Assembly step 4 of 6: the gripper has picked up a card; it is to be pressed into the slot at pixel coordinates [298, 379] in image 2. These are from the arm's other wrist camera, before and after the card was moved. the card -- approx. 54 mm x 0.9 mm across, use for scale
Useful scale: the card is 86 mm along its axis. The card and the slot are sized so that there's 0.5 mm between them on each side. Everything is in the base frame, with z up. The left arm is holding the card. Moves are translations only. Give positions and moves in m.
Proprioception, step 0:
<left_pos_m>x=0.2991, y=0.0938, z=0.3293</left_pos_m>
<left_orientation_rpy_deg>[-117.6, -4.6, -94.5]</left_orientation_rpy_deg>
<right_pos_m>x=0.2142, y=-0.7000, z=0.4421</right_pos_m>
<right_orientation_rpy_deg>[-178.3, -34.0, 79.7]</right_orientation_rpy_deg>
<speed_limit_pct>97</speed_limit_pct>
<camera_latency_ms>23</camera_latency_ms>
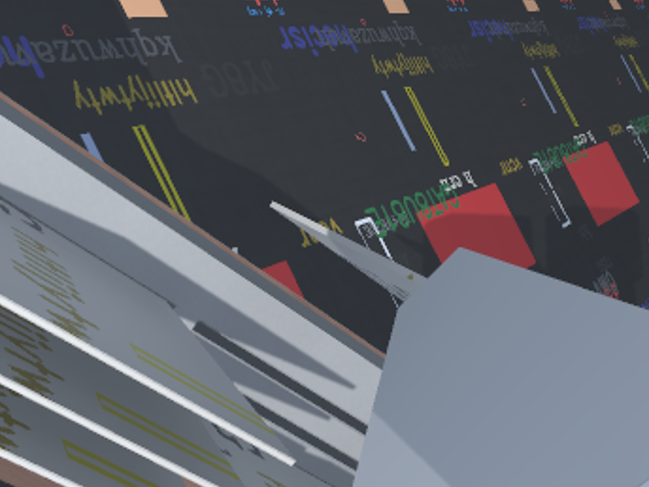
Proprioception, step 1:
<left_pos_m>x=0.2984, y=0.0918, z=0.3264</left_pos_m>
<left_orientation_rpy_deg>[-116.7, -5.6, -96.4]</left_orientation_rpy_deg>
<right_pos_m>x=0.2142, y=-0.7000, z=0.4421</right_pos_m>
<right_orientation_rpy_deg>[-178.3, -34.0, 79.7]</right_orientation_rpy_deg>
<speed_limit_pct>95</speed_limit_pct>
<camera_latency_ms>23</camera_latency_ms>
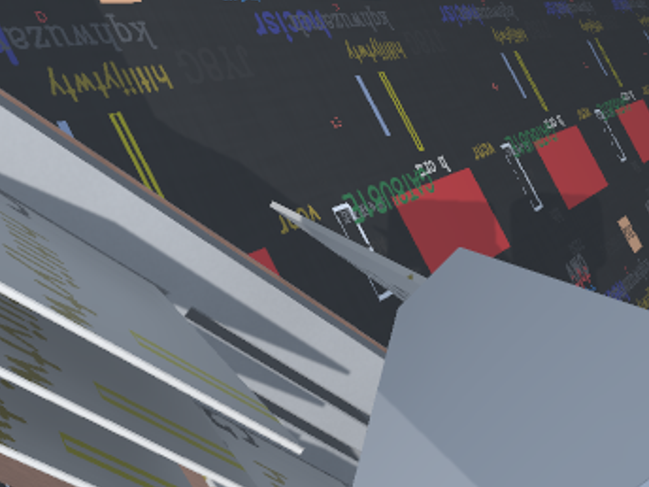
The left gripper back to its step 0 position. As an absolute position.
x=0.2991, y=0.0938, z=0.3293
